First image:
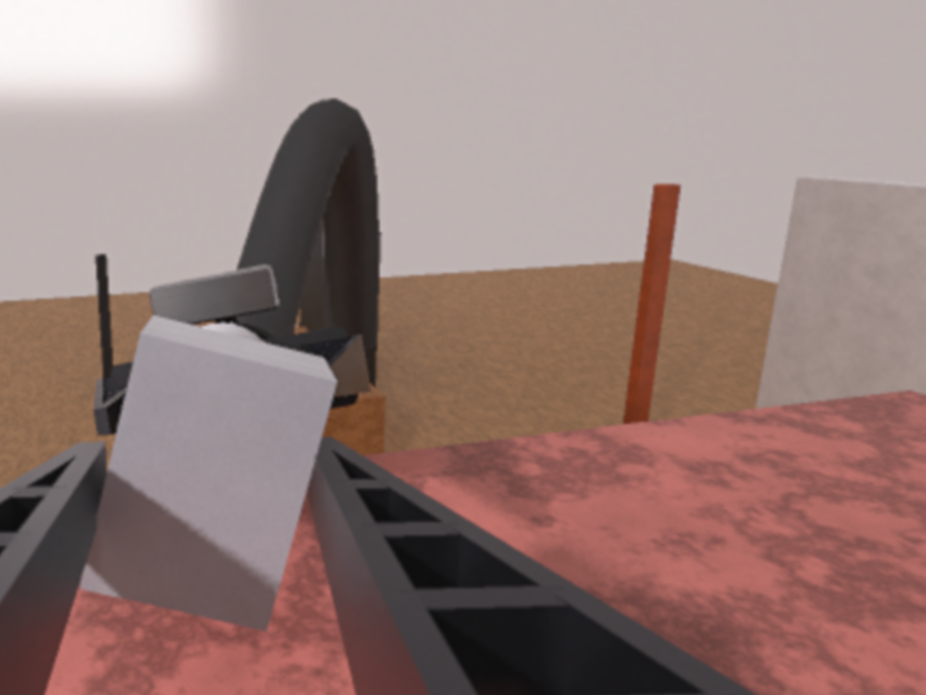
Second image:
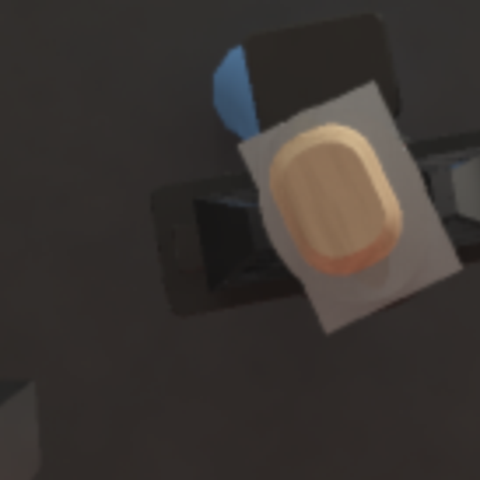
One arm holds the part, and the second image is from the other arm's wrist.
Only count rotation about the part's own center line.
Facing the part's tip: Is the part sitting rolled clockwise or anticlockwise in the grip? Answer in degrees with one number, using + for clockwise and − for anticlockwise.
-15.0

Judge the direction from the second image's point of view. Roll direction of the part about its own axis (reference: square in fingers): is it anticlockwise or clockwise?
Anticlockwise
